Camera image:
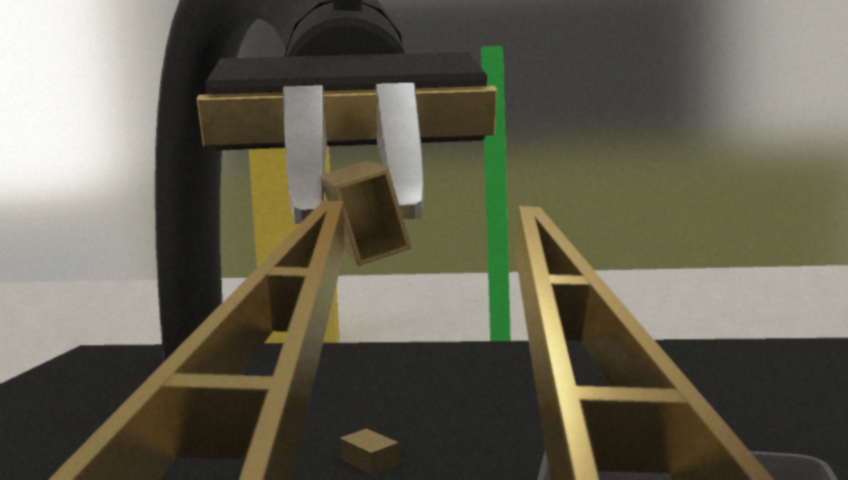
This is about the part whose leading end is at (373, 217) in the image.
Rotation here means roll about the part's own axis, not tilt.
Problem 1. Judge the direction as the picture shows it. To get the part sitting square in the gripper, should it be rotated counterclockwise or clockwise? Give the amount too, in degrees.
14 degrees clockwise
